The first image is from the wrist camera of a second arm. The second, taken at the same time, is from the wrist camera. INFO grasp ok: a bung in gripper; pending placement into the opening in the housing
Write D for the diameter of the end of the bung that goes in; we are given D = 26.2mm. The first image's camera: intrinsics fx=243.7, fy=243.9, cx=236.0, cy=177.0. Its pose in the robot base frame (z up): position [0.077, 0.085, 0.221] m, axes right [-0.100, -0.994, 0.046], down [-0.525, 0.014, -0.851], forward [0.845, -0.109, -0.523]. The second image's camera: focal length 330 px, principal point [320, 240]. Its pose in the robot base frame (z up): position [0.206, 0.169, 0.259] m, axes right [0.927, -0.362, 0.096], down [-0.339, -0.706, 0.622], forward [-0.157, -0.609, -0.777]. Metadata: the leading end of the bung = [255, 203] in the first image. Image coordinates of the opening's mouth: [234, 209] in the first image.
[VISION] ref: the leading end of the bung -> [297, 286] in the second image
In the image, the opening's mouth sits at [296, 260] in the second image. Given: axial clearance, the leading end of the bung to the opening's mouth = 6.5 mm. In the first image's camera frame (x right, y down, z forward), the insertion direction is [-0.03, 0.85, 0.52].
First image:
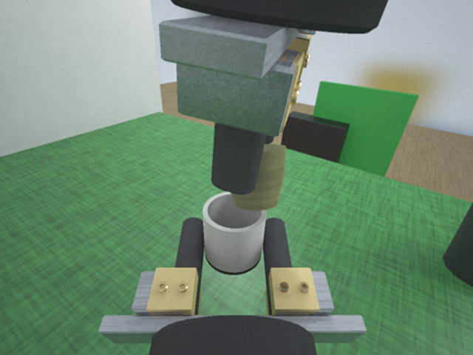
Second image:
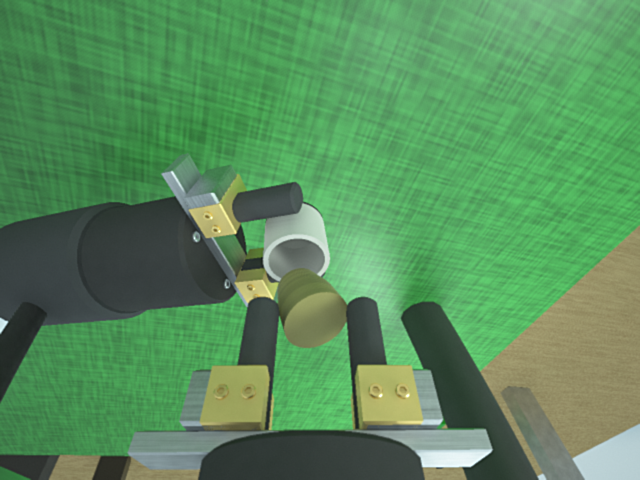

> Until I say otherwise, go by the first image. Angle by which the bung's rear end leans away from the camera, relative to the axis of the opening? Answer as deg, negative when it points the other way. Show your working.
Leading end at [255, 203]
10 mm back along its center line: [255, 182]
If it were straight, that would be at [257, 184]
The difference has a component of 3.6 px further from the camera
At about 1.2 px/mm, that's 3.6 / 1.2 = 3.0 mm
Its rear end leans asin(3.0 / 10) = 17° that way, so its leading end points nearer to the camera
Final answer: 17
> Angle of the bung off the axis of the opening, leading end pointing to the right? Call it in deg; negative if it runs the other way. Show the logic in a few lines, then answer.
Leading end at [255, 203]
10 mm back along its center line: [255, 182]
If it were straight, that would be at [257, 184]
The difference has a component of 2.4 px to the left
At about 2.24 px/mm, that's 2.4 / 2.24 = 1.1 mm
Its rear end leans asin(1.1 / 10) = 6° that way, so its leading end points to the right
Final answer: 6
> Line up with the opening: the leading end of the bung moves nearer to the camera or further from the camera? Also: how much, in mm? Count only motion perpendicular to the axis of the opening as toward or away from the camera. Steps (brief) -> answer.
The first image: leading end at [255, 203], opening at [234, 209]
The second image: leading end at [297, 286], opening at [296, 260]
Let g be the gap along the axis, d the offset away from the first image's camera, and s the offset to the right in the first image
s ≈ 9.9 mm
In the first image it looks 3.3 mm out along the axis: 0.78 g + 0.63 d - 0.03 s = 3.3
In the second image it looks -0.3 mm across the axis (right is positive): 0.98 d + 0.2 s = -0.3
Solving: g = 6.5 mm, d = -2.3 mm
Final answer: Further, 2.3 mm
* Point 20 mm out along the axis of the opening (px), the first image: [235, 174]
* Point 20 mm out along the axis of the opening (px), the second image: [298, 292]
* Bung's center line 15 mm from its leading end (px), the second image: [308, 305]
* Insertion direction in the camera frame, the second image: [-0.10, -0.61, 0.79]
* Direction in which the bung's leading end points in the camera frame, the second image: [-0.36, -0.43, 0.83]
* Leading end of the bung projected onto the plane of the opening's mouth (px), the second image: [297, 276]
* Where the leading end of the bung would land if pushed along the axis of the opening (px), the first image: [254, 214]
